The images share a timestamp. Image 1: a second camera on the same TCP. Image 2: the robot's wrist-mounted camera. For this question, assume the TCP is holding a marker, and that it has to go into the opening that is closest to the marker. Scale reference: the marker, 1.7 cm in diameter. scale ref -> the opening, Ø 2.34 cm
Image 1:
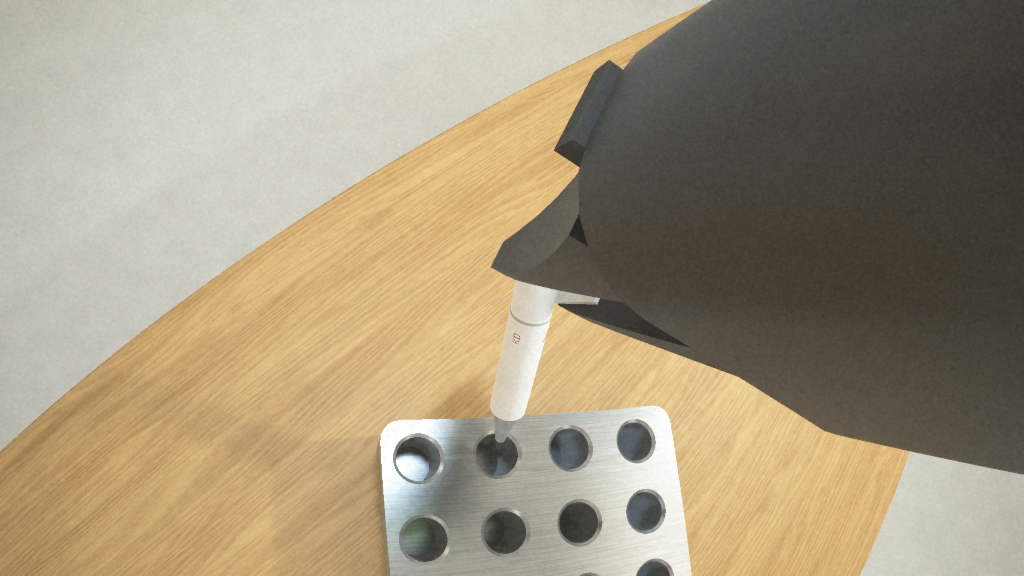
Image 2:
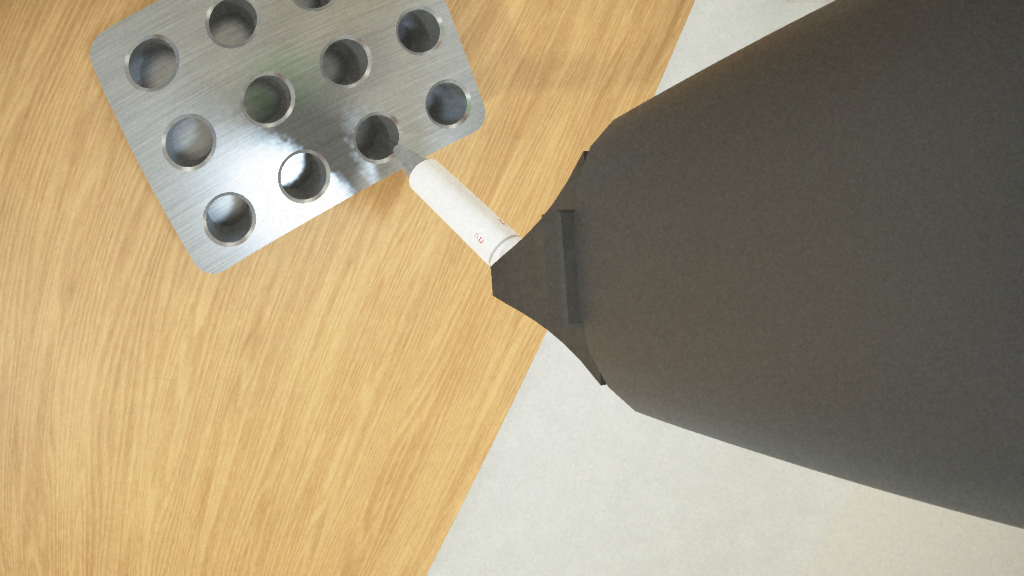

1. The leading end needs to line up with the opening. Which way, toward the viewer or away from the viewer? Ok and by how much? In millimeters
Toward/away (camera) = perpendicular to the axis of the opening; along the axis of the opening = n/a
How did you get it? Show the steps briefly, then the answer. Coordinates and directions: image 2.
Image 2: leading end at (388, 141), opening at (378, 137)
Image 1: leading end at (497, 448), opening at (497, 454)
Let g be the gap along the axis, d the offset away from image 2's camera, and s the offset downward in image 2
s ≈ 0.9 mm
In image 2 it looks 5.4 mm out along the axis: 0.3 g + 0.95 d = 5.4
In image 1 it looks 1.2 mm out along the axis: 0.28 g - 0.57 d + 0.77 s = 1.2
Solving: g = 8.1 mm, d = 3.1 mm
=> 3.1 mm toward

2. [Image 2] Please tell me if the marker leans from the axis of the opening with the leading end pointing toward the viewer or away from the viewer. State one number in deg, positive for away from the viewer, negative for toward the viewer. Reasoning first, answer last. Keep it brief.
Leading end at (388, 141)
50 mm back along its center line: (445, 194)
If it were straight, that would be at (426, 147)
The difference has a component of 33.3 px away from the viewer
At about 2.14 px/mm, that's 33.3 / 2.14 = 15.6 mm
Its tail end leans asin(15.6 / 50) = 18° that way, so its leading end points toward the viewer
=> -18

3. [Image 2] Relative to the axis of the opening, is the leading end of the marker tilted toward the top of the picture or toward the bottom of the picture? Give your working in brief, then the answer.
Leading end at (388, 141)
50 mm back along its center line: (445, 194)
If it were straight, that would be at (426, 147)
The difference has a component of 44.2 px toward the bottom of the picture
At about 2.34 px/mm, that's 44.2 / 2.34 = 18.9 mm
Its tail end leans asin(18.9 / 50) = 22° that way, so its leading end points toward the top of the picture
=> Up
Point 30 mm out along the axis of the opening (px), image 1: (514, 447)
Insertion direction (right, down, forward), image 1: [-0.28, 0.40, 0.87]
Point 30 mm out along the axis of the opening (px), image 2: (397, 140)
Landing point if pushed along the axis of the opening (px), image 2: (384, 140)
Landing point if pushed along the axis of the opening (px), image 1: (493, 449)

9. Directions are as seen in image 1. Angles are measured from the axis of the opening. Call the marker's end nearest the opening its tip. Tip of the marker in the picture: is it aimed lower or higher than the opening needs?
lower

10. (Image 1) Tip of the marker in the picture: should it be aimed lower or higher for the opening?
higher

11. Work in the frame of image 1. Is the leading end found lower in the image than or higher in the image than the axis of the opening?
Higher

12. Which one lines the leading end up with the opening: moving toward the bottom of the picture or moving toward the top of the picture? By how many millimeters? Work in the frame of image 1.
3.0 mm down
